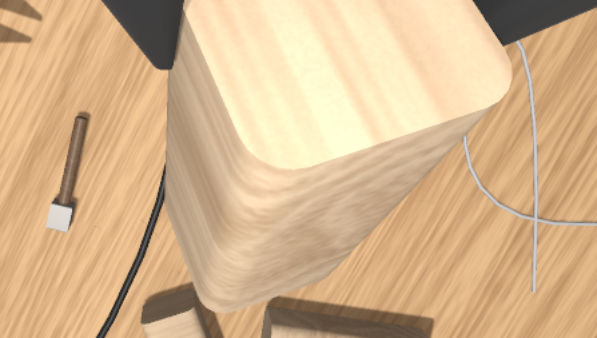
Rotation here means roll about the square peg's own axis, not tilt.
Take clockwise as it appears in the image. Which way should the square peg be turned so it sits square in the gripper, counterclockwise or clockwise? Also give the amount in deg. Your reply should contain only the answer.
clockwise, 18°
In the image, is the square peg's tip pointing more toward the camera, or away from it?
away
